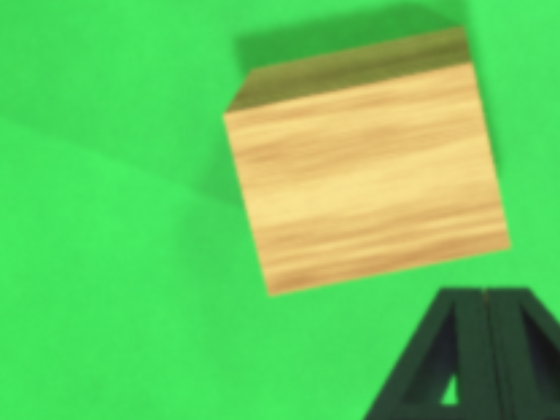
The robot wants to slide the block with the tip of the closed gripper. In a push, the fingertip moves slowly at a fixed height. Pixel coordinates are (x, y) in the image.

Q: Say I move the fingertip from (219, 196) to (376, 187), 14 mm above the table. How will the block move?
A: It slides, and turns counterclockwise by about 30° (seen from above).
